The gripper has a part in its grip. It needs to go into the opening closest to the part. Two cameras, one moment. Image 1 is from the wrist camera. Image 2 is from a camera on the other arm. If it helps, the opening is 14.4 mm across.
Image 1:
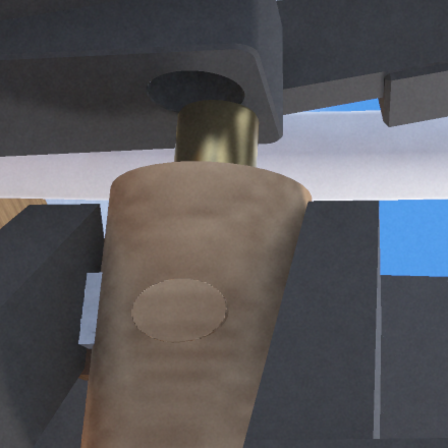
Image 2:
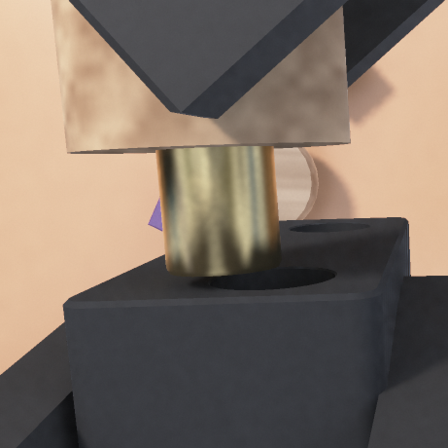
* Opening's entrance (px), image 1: x=196, y=94
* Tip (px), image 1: x=218, y=116
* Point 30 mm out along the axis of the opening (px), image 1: x=188, y=284
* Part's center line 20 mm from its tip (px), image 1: x=210, y=237
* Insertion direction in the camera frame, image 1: [-0.05, -0.93, 0.37]
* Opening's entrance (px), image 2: x=273, y=277
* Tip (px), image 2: x=225, y=268
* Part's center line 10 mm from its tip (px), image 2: x=218, y=180
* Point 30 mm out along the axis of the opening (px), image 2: x=255, y=13
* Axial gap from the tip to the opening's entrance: 1.7 mm
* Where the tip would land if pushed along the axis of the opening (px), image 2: x=226, y=283
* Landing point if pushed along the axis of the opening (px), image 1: x=219, y=107

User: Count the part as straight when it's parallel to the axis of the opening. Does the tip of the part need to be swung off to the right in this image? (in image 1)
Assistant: No.

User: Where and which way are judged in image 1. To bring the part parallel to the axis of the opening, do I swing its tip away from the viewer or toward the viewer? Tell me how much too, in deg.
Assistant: 1 degree away

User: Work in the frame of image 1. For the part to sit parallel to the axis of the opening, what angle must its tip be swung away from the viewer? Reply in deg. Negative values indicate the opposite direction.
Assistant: 1

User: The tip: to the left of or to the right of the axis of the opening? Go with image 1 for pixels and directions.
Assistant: Right

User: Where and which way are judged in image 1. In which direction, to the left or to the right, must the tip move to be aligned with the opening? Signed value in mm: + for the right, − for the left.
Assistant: -3.6

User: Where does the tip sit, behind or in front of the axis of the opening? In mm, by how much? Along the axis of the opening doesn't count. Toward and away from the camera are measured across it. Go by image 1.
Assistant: 4.1 mm behind

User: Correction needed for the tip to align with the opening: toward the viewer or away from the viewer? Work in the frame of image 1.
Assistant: Toward

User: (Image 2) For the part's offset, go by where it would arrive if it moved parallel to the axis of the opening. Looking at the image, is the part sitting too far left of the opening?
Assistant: Yes

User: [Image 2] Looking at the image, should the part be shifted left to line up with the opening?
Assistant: No
